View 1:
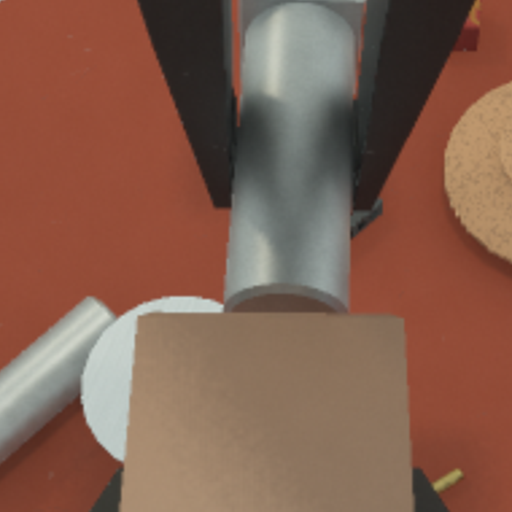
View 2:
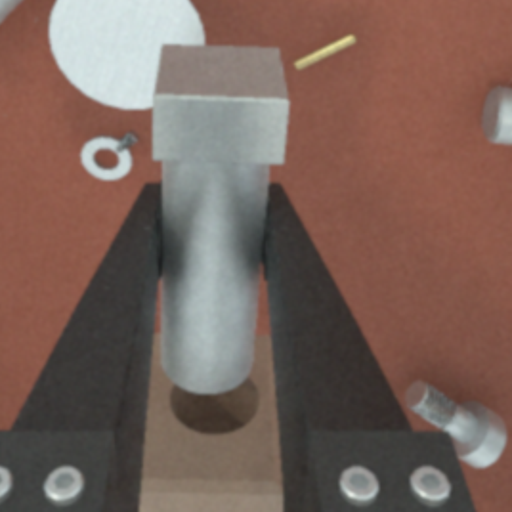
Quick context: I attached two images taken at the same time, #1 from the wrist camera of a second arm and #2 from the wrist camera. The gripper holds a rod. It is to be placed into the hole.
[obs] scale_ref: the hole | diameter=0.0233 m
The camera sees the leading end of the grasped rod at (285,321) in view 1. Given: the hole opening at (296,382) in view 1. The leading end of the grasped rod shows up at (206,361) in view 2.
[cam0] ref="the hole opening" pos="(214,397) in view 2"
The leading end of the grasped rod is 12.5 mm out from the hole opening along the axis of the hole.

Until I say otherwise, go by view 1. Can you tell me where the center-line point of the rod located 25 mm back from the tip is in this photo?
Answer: (291,206)

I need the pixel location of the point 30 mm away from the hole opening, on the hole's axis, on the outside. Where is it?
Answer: (296,240)

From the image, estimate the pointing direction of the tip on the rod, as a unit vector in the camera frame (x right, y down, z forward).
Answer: [-0.05, 0.89, -0.45]

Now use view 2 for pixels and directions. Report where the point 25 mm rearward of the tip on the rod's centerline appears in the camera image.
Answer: (210,283)

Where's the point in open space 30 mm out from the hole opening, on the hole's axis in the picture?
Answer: (215,306)

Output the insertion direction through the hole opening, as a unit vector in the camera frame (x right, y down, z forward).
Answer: [-0.01, 0.90, 0.44]

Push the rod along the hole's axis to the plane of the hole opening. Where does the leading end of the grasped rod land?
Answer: (206,397)

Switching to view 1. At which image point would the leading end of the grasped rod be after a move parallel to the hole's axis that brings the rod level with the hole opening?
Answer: (284,382)

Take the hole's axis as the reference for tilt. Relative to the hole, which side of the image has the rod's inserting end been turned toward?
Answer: Left

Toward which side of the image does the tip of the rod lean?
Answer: Left

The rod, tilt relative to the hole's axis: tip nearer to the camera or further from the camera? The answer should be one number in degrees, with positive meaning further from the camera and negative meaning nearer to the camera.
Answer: 2

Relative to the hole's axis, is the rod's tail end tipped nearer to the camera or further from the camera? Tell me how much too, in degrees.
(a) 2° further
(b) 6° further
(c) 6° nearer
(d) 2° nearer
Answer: d
